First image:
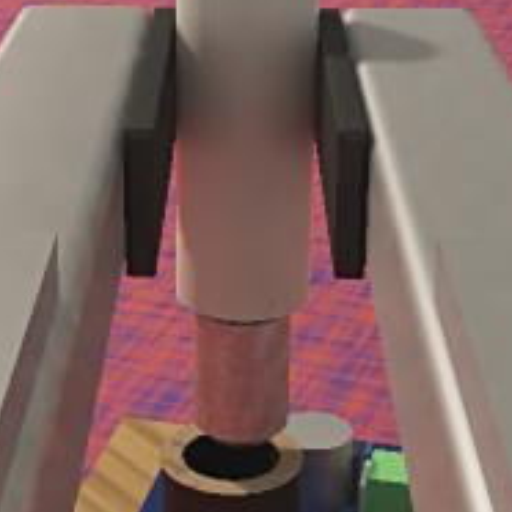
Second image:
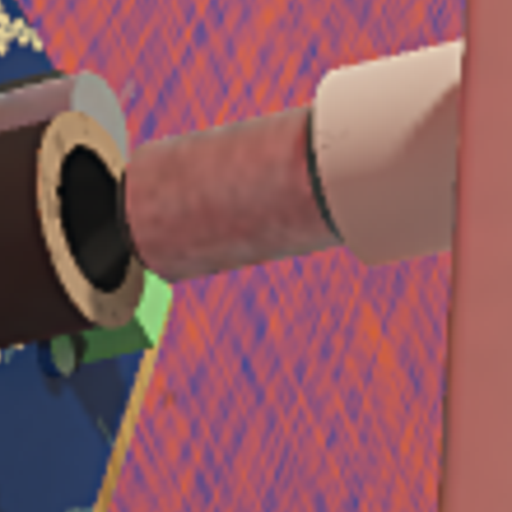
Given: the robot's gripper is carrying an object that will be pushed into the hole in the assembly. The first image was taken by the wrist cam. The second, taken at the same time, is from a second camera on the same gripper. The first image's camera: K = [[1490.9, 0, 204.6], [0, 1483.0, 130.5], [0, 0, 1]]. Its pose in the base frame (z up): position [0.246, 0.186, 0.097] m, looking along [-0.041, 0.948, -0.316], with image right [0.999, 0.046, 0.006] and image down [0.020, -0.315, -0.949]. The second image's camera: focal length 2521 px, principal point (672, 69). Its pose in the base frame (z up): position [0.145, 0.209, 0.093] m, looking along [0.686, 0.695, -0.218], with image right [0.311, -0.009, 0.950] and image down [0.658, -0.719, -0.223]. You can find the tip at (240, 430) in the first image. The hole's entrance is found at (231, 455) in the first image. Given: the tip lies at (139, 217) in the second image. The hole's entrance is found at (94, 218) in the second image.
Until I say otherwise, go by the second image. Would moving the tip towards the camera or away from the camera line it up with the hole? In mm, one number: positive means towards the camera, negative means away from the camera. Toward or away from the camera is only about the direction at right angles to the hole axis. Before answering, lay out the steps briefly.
The second image: tip at (139, 217), hole at (94, 218)
The first image: tip at (240, 430), hole at (231, 455)
Let g be the gap along the axis, d the offset away from the second image's camera, and s the offset downward in the second image
s ≈ 0.5 mm
In the second image it looks 2.6 mm out along the axis: 0.9 g + 0.44 d = 2.6
In the first image it looks 0.8 mm across the axis (right is positive): 0.72 d + 0.69 s = 0.8
Solving: g = 2.6 mm, d = 0.6 mm
=> 0.6
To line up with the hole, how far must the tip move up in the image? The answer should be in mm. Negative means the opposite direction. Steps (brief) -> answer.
Tip at (139, 217), hole at (94, 218)
Gap along the axis ≈ 2.6 mm
Pushed straight in, it lands at (101, 226)
Its miss has a component of 9.2 px down in the image
Scale that way ≈ 16.7 px/mm
Offset = 9.2 / 16.7 = 0.6 mm
=> 0.6
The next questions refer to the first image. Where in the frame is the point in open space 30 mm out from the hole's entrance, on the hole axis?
(235, 148)
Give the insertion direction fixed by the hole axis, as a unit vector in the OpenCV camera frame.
[-0.01, 0.95, 0.32]
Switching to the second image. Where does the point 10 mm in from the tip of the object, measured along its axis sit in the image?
(293, 182)
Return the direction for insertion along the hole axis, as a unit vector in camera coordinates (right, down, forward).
[-0.95, 0.22, 0.22]
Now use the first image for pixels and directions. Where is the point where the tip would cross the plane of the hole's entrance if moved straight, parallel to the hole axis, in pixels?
(240, 455)
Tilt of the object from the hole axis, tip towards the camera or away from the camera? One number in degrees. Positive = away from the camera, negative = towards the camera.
0
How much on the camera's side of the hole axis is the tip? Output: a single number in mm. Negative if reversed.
-0.1
